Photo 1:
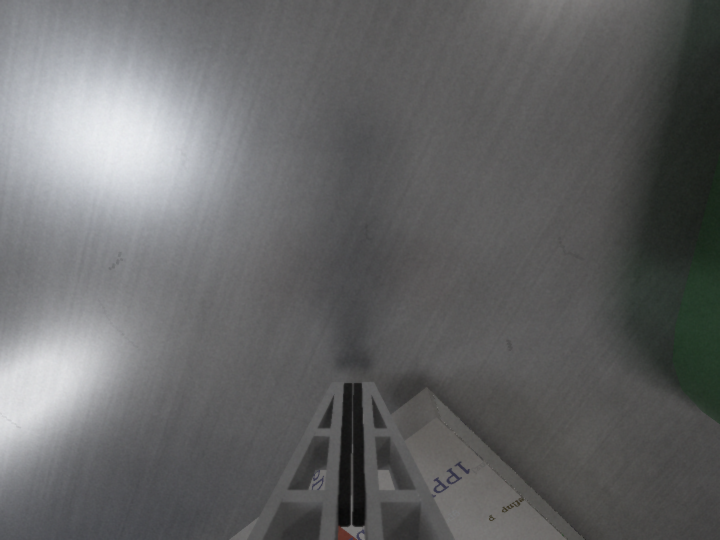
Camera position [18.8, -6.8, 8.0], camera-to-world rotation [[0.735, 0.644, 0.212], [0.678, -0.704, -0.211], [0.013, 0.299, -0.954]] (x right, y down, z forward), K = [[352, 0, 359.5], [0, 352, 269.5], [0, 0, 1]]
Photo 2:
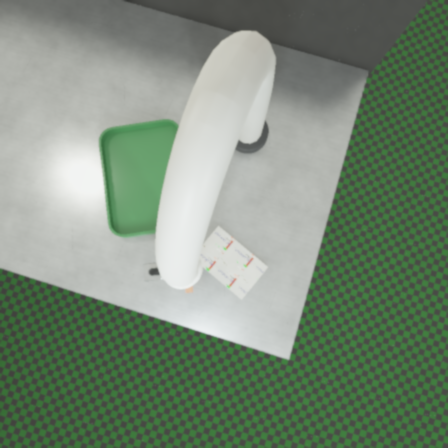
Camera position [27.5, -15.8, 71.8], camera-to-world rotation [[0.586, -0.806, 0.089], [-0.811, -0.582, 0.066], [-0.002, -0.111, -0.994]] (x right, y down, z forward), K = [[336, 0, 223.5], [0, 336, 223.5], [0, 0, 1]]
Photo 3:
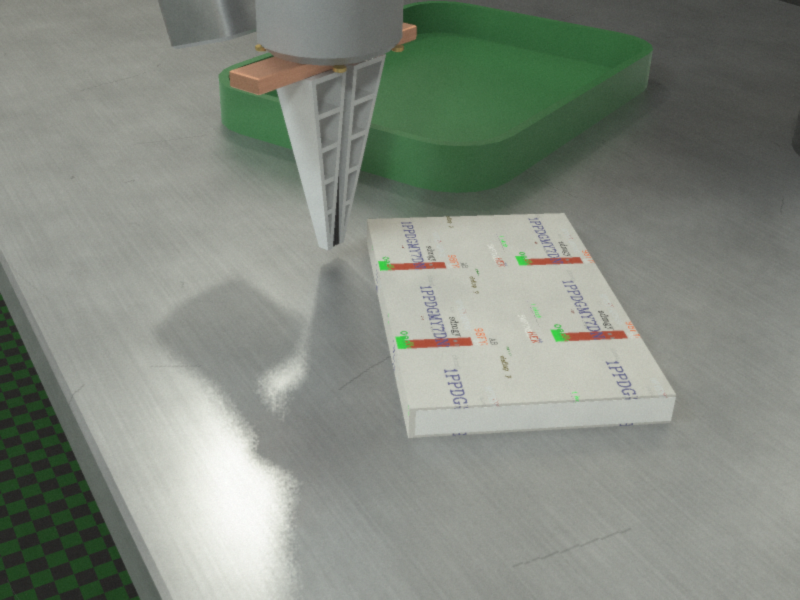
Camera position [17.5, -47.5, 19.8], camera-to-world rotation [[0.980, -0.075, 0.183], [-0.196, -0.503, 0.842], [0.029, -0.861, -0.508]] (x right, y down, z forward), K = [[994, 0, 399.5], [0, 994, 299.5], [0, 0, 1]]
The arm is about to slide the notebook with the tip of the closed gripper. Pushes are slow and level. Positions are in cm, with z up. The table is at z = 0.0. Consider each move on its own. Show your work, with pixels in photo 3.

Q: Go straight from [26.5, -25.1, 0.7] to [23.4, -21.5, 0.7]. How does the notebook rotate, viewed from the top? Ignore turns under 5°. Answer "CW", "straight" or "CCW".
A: Center of mass: [498, 307]
Path: [526, 446] to [404, 386]
Looking along the push, its line passes 6.5 cm left of the center of mass.
Pushing on the left turns it clockwise.
Answer: CW

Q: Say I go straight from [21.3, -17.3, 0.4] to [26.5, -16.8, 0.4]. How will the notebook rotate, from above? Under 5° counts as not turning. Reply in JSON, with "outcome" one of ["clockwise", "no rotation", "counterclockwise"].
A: Center of mass: [498, 307]
Path: [323, 331] to [459, 313]
Looking along the push, its line passes 0.2 cm left of the center of mass.
That leaves almost no lever to turn it.
Answer: {"outcome": "no rotation"}

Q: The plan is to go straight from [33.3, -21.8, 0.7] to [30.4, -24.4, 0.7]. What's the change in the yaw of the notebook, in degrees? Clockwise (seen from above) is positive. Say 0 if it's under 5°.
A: Center of mass: [498, 307]
Path: [686, 365] to [639, 419]
Looking along the push, its line passes 7.2 cm left of the center of mass.
Pushing on the left turns it clockwise.
Answer: 11

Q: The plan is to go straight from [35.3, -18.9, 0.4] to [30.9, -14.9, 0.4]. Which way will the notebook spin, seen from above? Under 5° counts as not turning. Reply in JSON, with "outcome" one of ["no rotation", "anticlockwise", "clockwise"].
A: Center of mass: [498, 307]
Path: [702, 323] to [554, 280]
Looking along the push, its line passes 3.4 cm right of the center of mass.
Pushing on the right turns it counterclockwise.
Answer: {"outcome": "anticlockwise"}

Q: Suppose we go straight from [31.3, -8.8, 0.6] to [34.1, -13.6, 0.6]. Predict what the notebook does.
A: Center of mass: [498, 307]
Path: [519, 210] to [618, 256]
Looking along the push, its line passes 6.9 cm left of the center of mass.
Pushing on the left turns it clockwise.
Answer: It slides, and turns clockwise by about 25° (seen from above).
